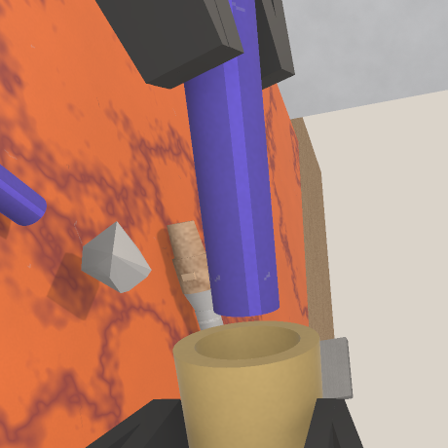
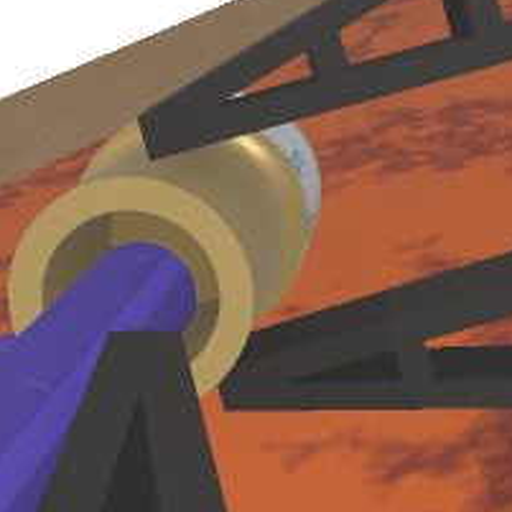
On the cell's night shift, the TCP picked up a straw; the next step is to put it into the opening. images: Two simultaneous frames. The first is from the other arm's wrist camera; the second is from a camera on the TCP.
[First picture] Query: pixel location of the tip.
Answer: (247, 307)

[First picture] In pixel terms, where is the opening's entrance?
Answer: (248, 341)

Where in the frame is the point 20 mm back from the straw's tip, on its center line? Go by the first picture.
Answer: (233, 175)

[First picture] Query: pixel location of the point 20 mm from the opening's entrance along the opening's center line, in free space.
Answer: (235, 219)

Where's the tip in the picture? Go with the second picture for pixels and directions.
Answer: (140, 296)

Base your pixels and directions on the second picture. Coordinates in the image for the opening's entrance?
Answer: (130, 298)

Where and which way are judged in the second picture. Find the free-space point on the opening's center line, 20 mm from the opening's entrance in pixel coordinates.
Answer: (79, 360)

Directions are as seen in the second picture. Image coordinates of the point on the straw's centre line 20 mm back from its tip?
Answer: (88, 361)

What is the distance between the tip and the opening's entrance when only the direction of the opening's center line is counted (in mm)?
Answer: 6.6

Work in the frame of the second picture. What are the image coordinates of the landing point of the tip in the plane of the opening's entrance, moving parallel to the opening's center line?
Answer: (154, 279)

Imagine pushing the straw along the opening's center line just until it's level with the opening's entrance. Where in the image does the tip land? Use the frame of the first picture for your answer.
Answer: (251, 346)

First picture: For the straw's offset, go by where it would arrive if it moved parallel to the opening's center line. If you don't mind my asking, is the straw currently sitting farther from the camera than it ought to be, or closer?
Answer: closer

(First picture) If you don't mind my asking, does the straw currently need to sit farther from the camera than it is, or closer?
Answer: farther

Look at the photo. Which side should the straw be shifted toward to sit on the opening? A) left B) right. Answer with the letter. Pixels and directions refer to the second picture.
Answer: A

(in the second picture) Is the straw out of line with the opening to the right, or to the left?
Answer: right

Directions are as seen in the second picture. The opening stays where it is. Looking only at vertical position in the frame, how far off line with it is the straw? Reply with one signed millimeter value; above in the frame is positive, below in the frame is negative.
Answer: +1.9 mm

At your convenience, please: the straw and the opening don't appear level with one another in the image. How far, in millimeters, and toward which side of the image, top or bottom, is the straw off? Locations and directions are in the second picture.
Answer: Toward the top, 1.9 mm
